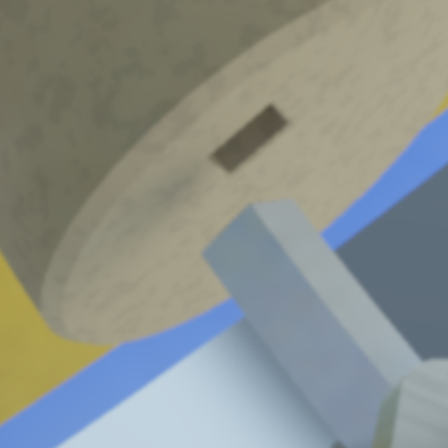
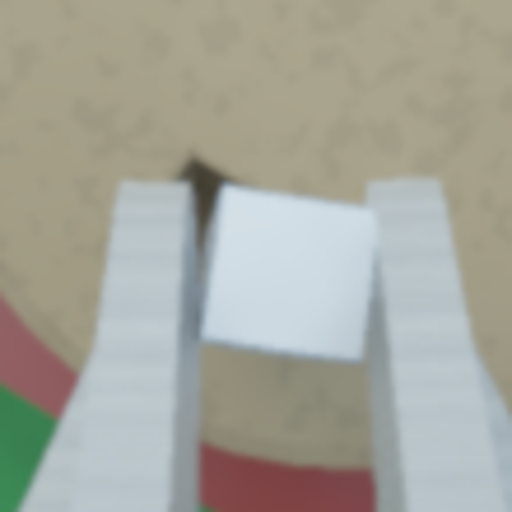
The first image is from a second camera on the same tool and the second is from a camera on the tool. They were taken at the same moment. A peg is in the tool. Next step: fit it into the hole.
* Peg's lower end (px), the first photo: (246, 224)
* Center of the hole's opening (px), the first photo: (250, 141)
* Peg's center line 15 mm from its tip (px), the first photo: (321, 324)
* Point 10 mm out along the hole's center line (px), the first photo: (299, 200)
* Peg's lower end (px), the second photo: (255, 296)
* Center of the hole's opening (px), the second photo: (211, 231)
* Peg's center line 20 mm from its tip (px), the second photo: (269, 288)
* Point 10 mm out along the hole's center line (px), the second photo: (208, 219)
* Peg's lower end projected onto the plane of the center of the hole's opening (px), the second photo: (254, 302)
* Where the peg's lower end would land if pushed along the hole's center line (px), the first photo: (202, 169)
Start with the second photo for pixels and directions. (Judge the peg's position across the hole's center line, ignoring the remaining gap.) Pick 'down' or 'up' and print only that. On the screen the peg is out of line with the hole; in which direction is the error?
down
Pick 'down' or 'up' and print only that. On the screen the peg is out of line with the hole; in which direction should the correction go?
up
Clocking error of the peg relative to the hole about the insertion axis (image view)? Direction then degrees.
CCW 22 deg
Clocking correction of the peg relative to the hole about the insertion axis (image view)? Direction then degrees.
CW 22 deg
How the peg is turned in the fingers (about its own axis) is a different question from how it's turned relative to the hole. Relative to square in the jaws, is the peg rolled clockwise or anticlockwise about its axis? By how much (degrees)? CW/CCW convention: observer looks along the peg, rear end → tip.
10° clockwise
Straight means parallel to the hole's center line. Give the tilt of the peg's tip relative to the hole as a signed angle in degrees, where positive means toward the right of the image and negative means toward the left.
-3°
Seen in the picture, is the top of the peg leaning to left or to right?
right
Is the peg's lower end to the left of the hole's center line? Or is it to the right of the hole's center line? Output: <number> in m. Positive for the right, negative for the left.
0.004
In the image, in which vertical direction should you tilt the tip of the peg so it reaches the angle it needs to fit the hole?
Down
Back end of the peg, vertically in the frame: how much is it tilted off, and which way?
2°, down
